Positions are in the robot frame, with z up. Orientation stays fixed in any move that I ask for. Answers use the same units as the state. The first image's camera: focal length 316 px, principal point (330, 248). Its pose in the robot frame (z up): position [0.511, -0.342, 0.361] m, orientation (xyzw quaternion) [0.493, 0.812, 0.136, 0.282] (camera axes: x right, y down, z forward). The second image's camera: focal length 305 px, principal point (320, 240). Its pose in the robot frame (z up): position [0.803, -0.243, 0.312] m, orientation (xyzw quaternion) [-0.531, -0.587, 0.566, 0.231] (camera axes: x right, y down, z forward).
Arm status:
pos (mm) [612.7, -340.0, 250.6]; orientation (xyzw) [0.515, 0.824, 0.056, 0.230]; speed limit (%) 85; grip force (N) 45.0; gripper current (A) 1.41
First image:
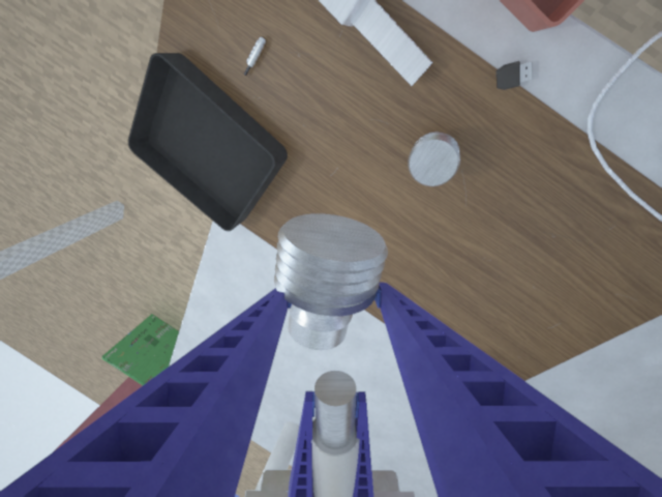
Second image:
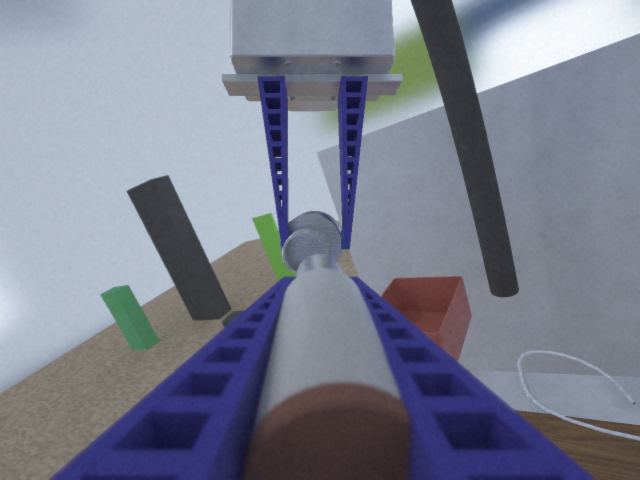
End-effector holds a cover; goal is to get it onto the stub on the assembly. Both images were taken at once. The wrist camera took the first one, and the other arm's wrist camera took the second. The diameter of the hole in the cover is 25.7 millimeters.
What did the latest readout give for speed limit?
85%
